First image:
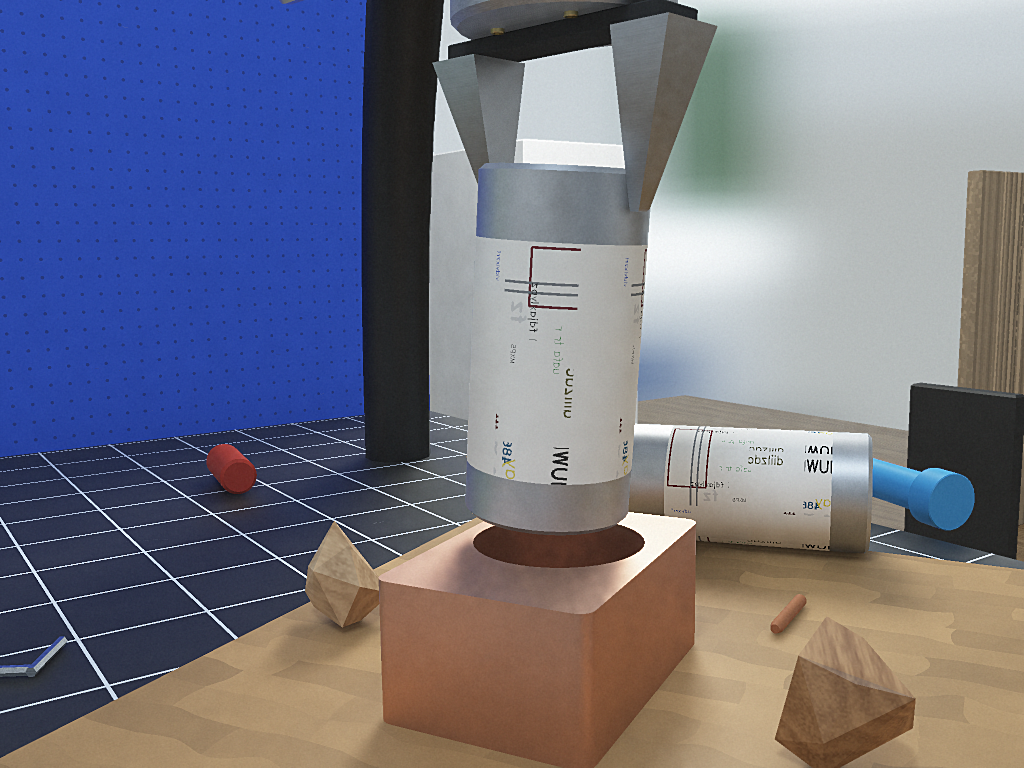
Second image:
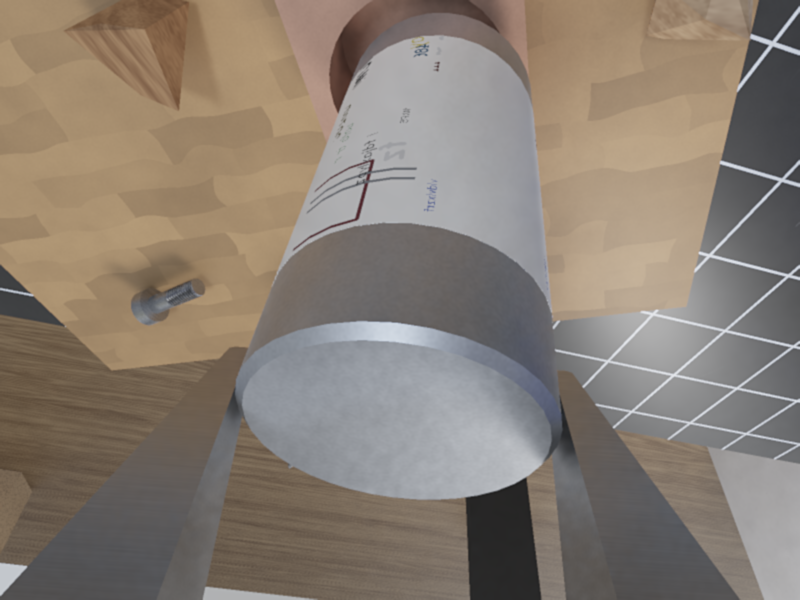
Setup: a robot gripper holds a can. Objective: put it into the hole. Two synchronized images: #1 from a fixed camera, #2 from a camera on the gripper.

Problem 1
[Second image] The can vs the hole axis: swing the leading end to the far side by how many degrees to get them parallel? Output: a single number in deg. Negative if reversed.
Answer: 0.0
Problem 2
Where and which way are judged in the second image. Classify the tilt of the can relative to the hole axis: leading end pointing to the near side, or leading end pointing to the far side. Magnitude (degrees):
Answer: 0.0 degrees
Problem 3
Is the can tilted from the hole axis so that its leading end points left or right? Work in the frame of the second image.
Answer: Right
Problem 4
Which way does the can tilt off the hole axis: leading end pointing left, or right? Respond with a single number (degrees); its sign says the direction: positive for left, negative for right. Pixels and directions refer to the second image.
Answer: -4.5
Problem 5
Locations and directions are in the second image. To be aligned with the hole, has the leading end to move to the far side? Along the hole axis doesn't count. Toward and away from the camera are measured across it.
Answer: No
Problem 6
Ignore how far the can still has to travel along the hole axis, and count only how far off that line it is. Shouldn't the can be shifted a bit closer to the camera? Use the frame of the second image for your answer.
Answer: Yes
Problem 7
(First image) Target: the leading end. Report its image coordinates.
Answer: [546, 509]
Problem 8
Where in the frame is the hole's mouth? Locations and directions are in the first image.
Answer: [558, 540]
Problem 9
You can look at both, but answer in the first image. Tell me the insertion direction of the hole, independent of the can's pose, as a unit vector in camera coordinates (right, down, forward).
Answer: [0.01, 0.99, 0.14]
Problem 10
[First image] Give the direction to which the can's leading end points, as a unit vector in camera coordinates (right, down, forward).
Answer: [-0.05, 0.98, 0.19]
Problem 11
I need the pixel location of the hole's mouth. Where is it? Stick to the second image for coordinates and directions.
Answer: [419, 86]
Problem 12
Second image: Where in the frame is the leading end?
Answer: [439, 105]
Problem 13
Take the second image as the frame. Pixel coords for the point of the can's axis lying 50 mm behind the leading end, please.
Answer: [427, 191]
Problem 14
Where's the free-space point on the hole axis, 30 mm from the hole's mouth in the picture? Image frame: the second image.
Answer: [417, 129]
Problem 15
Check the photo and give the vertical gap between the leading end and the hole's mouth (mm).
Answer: 10.3 mm
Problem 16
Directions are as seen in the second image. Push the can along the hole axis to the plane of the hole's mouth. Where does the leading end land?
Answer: [439, 91]
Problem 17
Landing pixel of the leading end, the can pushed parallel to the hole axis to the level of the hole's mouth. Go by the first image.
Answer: [546, 535]
